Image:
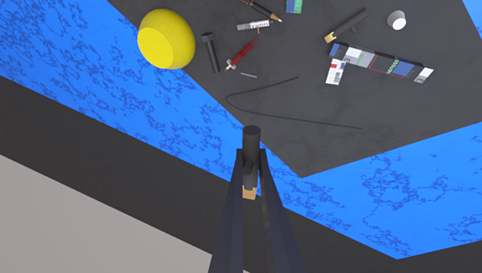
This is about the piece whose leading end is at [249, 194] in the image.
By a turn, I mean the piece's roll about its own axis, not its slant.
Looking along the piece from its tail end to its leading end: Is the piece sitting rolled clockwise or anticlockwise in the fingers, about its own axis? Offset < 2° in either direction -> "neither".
clockwise
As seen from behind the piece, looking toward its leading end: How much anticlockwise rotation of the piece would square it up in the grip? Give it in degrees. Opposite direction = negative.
14
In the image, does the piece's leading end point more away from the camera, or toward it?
away
